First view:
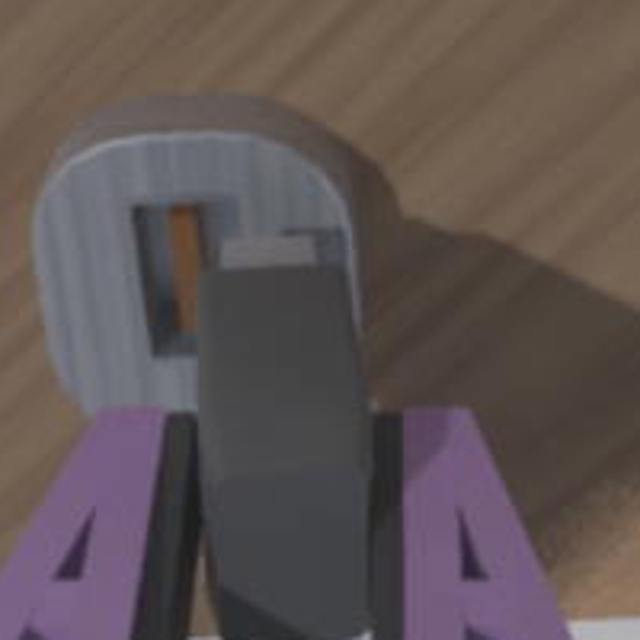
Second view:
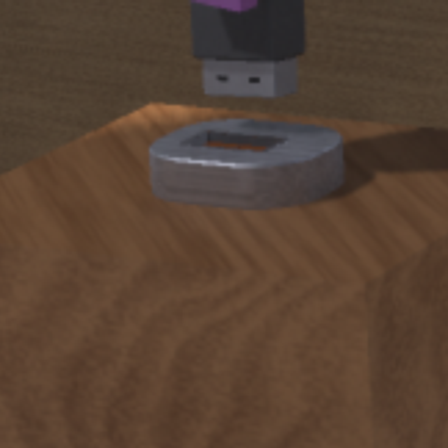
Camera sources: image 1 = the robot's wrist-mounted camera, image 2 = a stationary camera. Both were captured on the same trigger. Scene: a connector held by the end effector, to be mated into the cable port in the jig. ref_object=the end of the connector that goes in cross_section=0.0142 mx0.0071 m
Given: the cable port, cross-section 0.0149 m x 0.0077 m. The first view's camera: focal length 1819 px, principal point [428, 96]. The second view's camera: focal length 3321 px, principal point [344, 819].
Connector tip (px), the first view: [269, 314]
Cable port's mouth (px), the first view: [187, 281]
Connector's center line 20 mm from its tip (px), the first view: [283, 465]
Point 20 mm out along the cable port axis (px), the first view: [160, 431]
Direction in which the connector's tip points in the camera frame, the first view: [-0.13, -0.41, 0.90]
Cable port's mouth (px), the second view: [234, 141]
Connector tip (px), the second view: [251, 93]
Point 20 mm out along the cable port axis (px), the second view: [226, 20]
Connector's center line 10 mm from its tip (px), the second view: [248, 32]
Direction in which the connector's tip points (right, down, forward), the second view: [0.03, 0.94, 0.34]
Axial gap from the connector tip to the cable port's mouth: 6.2 mm
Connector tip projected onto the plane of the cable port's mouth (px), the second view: [253, 130]
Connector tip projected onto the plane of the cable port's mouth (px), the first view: [274, 272]
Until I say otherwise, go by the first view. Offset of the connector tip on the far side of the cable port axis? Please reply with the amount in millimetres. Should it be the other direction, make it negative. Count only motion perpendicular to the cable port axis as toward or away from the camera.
-2.0
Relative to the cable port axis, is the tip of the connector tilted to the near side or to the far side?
Far side
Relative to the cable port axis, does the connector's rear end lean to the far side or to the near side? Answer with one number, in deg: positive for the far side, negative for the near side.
-4
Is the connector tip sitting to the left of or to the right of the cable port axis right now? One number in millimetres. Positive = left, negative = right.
-6.9
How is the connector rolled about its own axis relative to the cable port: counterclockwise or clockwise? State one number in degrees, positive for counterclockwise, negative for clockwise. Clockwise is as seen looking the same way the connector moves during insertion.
-4
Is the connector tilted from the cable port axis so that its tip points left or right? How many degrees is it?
6° left
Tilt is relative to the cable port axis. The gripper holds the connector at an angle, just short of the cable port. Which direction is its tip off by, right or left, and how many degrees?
Left, 6 degrees
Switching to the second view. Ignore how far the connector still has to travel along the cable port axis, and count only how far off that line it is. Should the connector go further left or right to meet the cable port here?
left
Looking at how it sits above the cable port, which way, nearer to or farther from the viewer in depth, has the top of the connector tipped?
Away from the viewer
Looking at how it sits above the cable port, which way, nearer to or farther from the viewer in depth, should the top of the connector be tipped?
Toward the viewer
